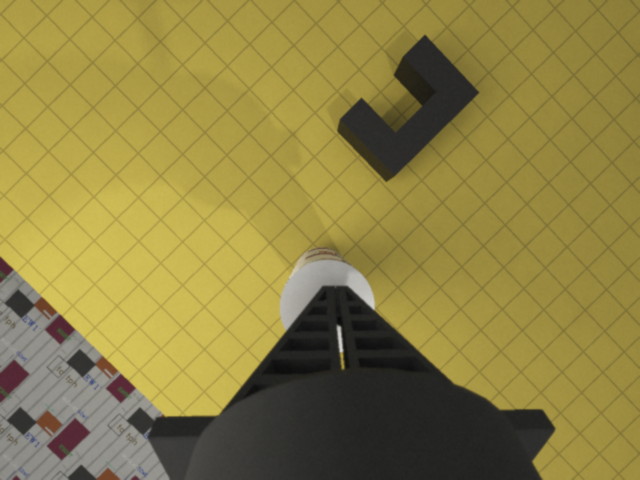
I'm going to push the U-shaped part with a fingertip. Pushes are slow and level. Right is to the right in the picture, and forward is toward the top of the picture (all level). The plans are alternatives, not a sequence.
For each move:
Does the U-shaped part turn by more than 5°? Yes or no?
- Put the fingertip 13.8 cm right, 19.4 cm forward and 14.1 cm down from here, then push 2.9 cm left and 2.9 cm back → No
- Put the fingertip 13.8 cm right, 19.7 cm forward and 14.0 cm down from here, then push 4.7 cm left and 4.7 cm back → No
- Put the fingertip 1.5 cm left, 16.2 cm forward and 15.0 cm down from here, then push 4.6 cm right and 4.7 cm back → Yes
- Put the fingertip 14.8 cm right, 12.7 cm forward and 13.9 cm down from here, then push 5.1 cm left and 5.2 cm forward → Yes
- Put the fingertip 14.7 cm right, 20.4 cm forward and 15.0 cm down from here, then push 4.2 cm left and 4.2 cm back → No
